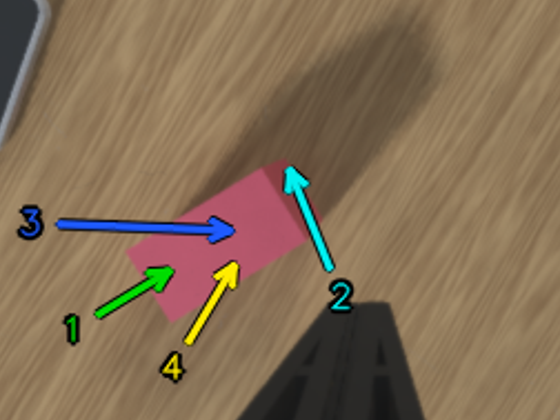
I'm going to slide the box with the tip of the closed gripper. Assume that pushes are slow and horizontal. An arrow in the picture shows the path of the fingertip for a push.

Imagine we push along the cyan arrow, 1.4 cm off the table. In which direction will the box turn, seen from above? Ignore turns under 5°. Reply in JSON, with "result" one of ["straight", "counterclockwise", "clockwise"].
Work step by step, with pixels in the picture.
The push goes from [329, 268] to [290, 170].
In the picture, it goes mostly up.
The center of mass is at [232, 234]. Projected to the push's height, it's at [239, 229].
The push's line passes right of the center of mass.
Pushing up, right of the center of mass, turns it counterclockwise.
Answer: {"result": "counterclockwise"}
